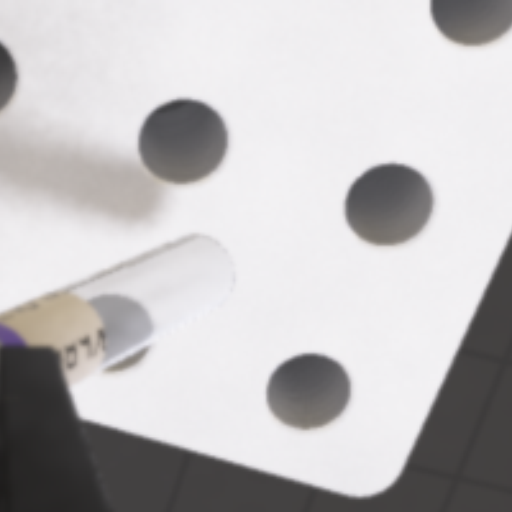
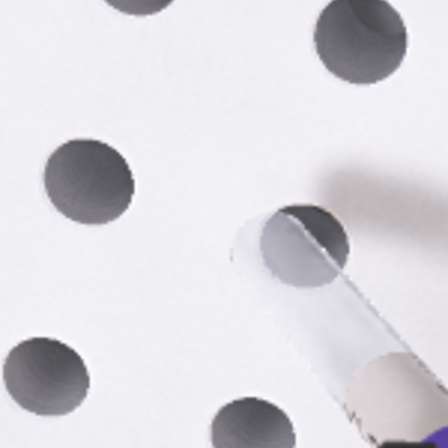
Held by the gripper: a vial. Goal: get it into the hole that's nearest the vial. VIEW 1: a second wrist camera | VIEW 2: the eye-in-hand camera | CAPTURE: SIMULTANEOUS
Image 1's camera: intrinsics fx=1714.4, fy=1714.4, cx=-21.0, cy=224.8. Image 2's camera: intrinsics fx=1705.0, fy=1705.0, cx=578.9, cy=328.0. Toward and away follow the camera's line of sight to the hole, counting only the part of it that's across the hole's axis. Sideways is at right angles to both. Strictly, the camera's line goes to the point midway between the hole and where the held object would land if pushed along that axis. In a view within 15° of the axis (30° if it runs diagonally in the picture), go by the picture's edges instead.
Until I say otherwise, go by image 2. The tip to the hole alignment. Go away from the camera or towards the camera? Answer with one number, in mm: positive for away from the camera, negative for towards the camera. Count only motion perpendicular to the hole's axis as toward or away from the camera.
8.3

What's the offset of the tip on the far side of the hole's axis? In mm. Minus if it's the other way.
-8.3

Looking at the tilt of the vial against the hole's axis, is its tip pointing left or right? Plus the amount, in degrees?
Left, 30 degrees

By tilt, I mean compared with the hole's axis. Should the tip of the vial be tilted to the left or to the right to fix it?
The tip should be tilted to the right.

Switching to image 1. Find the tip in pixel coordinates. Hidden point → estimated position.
[200, 271]

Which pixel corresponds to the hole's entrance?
[183, 143]

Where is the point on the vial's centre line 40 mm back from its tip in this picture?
[68, 334]

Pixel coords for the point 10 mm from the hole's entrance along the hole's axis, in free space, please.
[190, 164]

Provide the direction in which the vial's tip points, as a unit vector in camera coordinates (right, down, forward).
[0.50, -0.16, 0.85]

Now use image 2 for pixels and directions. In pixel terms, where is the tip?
[267, 246]

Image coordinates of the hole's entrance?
[303, 248]

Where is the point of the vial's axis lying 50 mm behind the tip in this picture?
[418, 430]

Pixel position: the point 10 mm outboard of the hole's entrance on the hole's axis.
[292, 269]

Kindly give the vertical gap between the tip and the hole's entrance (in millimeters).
27.6 mm

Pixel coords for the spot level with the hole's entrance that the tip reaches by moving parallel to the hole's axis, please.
[300, 188]

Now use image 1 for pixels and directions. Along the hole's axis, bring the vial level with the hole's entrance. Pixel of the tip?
[180, 201]

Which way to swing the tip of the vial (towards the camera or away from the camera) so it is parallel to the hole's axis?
Towards

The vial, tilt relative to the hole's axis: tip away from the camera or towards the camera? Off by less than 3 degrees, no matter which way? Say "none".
Away

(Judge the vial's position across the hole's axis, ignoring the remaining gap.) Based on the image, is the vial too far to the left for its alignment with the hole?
Yes

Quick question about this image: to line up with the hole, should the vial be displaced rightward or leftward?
It should be displaced rightward.
